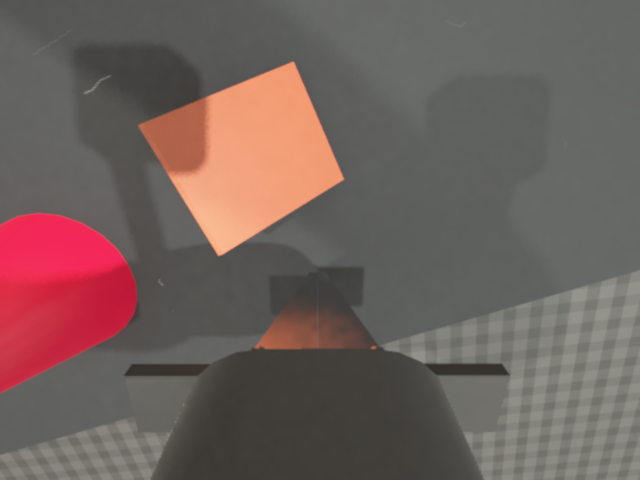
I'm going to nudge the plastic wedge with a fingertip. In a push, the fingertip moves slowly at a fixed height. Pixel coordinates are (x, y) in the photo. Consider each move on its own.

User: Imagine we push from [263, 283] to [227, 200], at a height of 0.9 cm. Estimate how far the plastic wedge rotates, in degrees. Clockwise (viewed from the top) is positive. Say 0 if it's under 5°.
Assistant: 23

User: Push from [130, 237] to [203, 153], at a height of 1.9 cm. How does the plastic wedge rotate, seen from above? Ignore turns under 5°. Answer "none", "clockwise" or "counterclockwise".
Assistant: clockwise

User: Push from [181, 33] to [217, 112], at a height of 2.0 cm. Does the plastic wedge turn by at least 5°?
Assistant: No.

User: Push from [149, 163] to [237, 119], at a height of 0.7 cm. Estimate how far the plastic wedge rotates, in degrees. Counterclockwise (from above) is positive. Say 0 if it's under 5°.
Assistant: -45

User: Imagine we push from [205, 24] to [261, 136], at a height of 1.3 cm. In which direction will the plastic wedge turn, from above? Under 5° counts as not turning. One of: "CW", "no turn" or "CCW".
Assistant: CW

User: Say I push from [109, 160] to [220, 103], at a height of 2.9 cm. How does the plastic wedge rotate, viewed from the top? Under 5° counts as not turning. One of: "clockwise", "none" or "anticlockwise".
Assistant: clockwise
